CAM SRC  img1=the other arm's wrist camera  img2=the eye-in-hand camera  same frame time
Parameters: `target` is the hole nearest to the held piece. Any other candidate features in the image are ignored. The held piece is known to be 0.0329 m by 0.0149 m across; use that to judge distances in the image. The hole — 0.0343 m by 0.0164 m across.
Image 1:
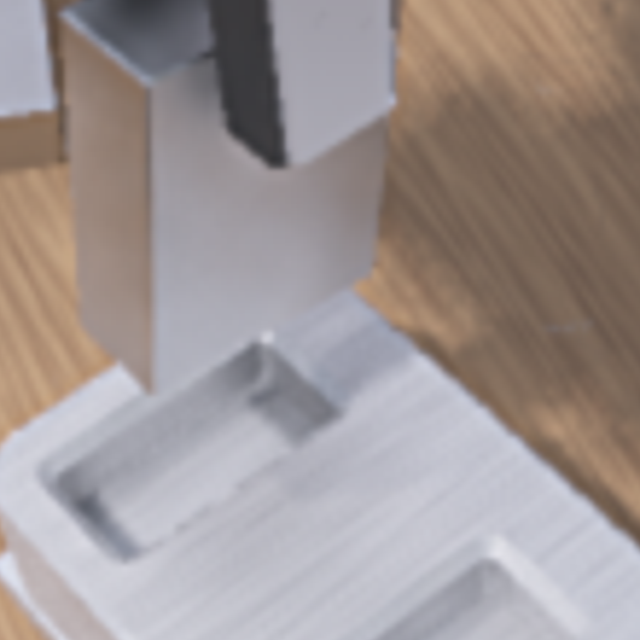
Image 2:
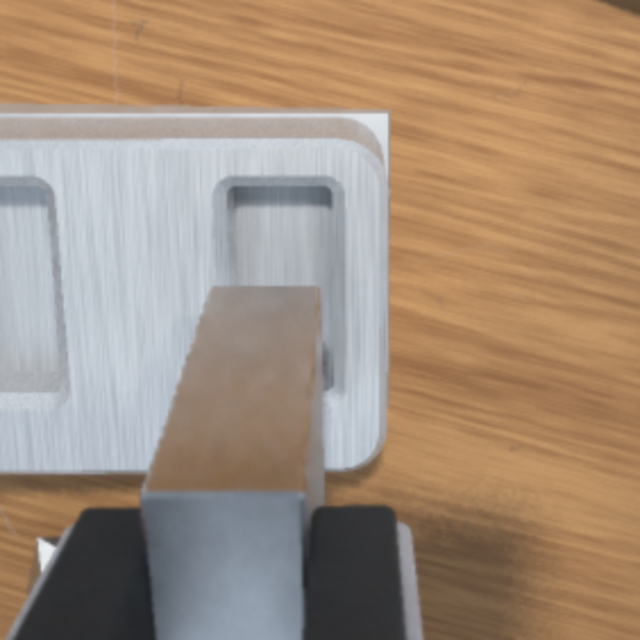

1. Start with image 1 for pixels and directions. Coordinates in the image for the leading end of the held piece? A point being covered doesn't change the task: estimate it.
(228, 298)

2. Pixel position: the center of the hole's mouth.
(194, 435)

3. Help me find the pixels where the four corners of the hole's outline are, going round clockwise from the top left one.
(47, 470), (259, 327), (340, 402), (124, 553)

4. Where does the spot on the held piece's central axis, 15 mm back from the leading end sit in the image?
(230, 205)

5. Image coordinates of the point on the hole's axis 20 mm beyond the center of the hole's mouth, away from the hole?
(179, 337)

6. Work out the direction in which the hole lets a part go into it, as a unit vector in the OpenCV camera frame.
[0.07, 0.45, 0.89]

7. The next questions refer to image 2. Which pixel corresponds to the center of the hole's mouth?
(281, 295)

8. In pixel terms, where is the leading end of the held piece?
(269, 393)

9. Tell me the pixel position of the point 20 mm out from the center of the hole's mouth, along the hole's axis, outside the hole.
(271, 340)

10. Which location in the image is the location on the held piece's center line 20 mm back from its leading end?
(255, 479)

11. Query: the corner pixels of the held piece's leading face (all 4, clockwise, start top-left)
(211, 288), (318, 287), (321, 490), (223, 491)

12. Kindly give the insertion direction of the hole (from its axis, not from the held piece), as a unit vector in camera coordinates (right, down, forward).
[-0.01, -0.25, 0.97]

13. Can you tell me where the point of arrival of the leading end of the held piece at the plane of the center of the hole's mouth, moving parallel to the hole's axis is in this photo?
(280, 338)

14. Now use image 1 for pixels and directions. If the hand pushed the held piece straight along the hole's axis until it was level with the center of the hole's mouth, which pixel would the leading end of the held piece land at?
(241, 406)

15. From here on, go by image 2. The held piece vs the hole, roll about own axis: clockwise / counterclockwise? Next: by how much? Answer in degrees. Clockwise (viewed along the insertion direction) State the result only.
0°

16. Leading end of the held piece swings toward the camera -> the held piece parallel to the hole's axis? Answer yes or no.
No

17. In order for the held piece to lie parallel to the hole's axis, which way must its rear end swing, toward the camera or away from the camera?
Toward

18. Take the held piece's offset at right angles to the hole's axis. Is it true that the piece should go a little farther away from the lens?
No
